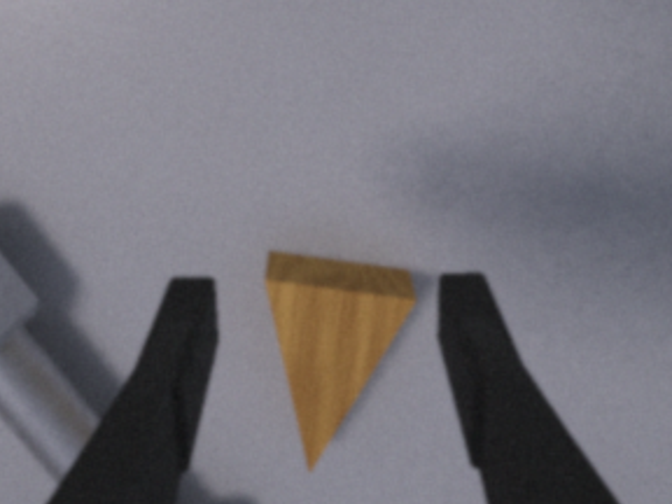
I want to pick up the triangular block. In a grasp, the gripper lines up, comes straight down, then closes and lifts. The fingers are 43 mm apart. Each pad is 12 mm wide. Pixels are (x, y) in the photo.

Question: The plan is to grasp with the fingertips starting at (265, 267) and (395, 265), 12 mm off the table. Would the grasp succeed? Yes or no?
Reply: No
